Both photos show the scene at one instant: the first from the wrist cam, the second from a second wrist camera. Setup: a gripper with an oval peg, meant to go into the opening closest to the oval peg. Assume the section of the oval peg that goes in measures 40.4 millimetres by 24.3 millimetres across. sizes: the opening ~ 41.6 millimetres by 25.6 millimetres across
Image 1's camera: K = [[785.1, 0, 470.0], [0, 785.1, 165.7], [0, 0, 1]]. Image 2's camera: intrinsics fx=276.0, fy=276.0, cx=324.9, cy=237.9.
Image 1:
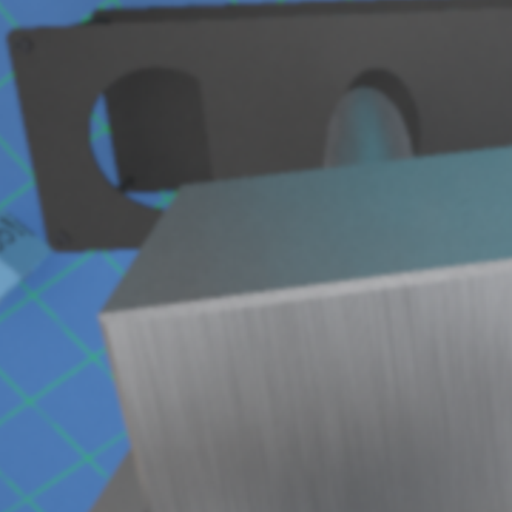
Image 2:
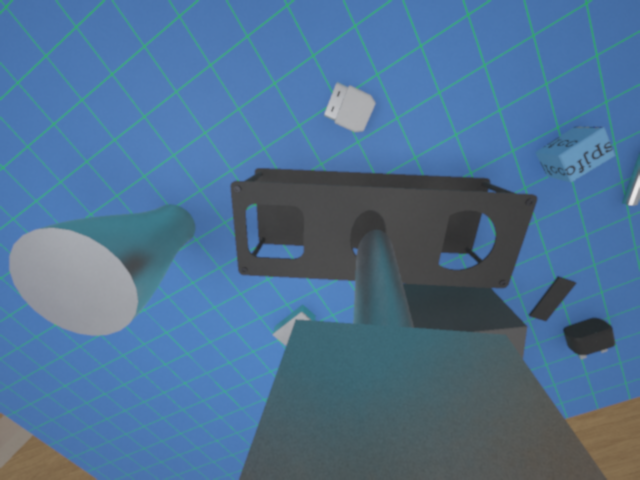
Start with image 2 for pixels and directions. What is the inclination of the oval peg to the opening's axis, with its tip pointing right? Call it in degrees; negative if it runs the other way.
+4.6

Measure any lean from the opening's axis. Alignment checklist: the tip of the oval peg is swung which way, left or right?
right

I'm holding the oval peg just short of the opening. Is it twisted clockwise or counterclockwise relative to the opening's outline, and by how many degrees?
Counterclockwise, 2.8 degrees.

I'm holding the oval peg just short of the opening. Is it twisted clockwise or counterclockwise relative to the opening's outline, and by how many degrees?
Counterclockwise, 2.8 degrees.

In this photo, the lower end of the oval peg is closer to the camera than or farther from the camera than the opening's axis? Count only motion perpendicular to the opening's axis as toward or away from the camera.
Farther

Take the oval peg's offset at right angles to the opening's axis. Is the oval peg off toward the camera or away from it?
away

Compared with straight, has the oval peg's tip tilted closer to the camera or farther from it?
Farther from the camera.

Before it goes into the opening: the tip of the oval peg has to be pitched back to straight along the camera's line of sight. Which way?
Toward the lens

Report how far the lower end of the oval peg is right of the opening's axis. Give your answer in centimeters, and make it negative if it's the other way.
0.0
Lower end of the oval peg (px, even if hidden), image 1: (369, 152)
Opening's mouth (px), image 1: (379, 131)
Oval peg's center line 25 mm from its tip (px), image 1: (371, 178)
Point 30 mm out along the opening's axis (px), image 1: (373, 155)
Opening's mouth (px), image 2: (368, 237)
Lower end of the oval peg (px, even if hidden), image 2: (374, 257)
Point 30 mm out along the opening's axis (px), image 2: (373, 254)
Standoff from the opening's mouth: 3.2 cm
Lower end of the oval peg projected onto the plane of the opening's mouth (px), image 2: (369, 239)
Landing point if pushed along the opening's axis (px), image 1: (376, 127)
